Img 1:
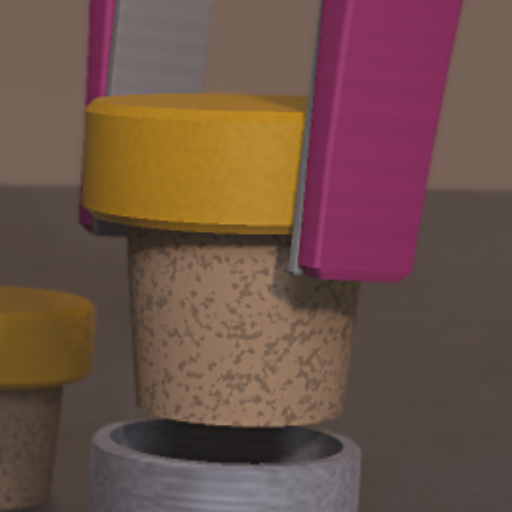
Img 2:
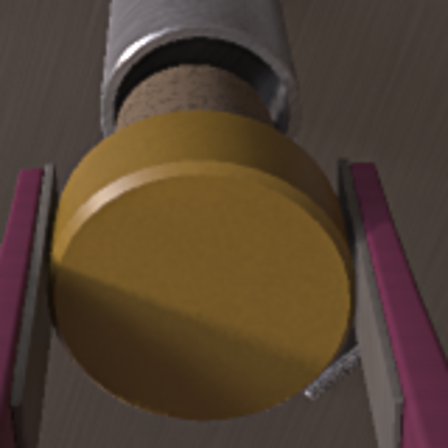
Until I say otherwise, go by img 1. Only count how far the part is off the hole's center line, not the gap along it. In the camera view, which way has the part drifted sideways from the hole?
To the right
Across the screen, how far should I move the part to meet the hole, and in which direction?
1.2 mm to the left
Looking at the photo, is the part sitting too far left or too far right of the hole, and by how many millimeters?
Too far right, 1.2 mm
